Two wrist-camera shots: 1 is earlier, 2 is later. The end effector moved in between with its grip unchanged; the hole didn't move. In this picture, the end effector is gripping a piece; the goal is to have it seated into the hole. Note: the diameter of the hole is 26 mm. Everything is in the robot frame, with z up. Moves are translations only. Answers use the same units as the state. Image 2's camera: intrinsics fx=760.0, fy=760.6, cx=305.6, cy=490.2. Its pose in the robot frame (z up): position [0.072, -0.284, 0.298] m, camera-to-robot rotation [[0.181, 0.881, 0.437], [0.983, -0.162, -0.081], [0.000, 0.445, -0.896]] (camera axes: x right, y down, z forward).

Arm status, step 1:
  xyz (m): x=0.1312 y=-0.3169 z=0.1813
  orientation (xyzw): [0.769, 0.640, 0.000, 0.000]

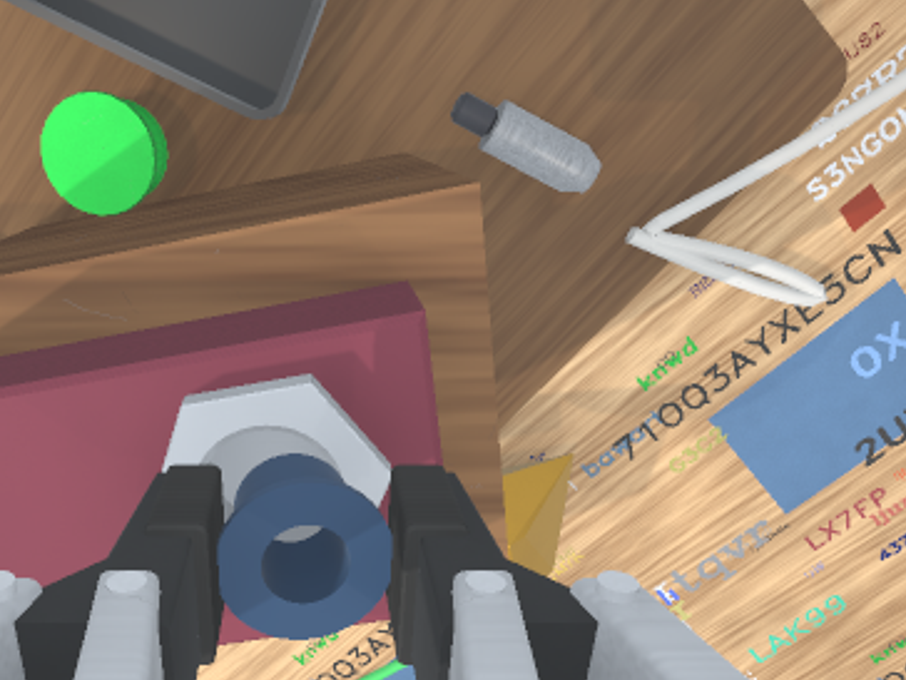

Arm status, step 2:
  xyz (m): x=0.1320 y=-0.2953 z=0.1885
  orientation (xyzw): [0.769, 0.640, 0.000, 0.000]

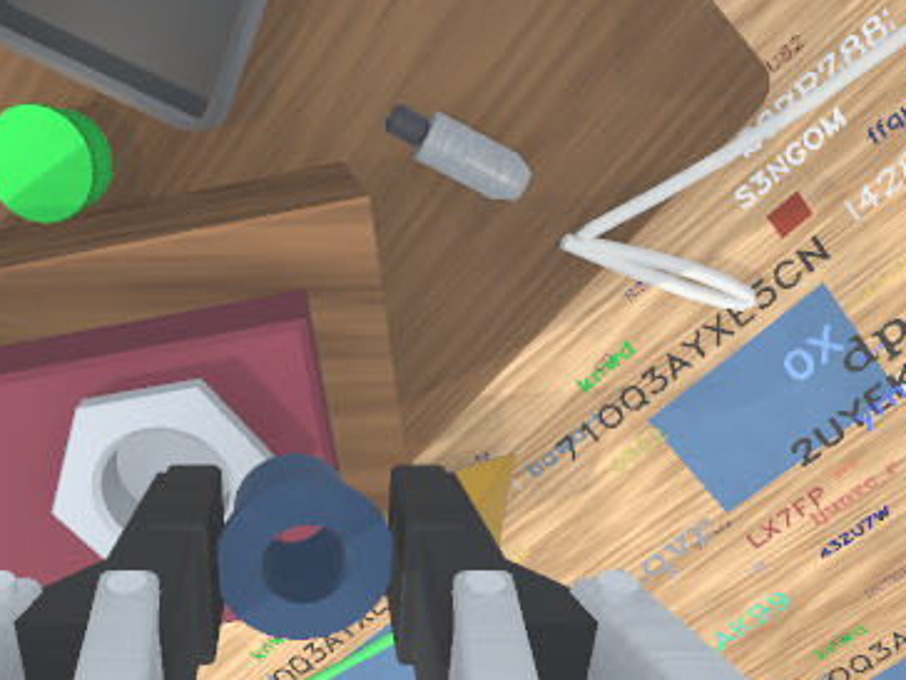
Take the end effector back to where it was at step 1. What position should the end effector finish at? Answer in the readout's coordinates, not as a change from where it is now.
x=0.1312 y=-0.3169 z=0.1813
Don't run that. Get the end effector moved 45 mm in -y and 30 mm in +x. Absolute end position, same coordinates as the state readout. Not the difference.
x=0.1620 y=-0.3403 z=0.1885
